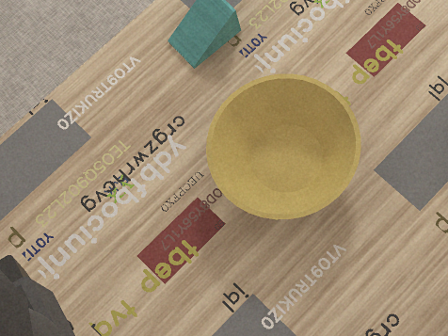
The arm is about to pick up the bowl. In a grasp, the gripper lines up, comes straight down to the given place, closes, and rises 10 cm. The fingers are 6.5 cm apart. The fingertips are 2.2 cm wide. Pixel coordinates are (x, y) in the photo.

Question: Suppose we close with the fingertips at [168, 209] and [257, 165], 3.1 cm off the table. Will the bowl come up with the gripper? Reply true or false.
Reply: false
